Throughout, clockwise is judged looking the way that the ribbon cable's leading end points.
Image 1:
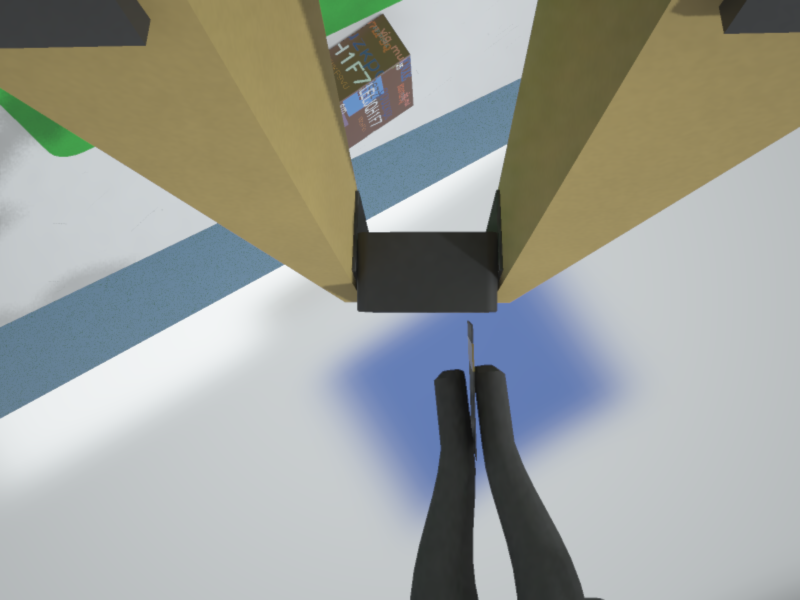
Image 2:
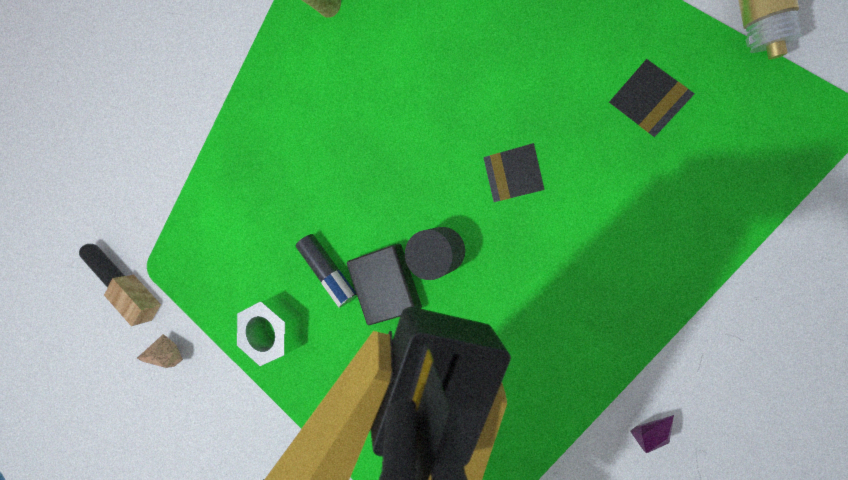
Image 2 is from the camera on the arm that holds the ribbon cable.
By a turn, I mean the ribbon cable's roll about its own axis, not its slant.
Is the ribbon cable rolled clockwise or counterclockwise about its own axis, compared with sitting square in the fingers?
Clockwise

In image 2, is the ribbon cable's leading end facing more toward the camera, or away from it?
Away

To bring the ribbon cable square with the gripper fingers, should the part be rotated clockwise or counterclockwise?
Counterclockwise
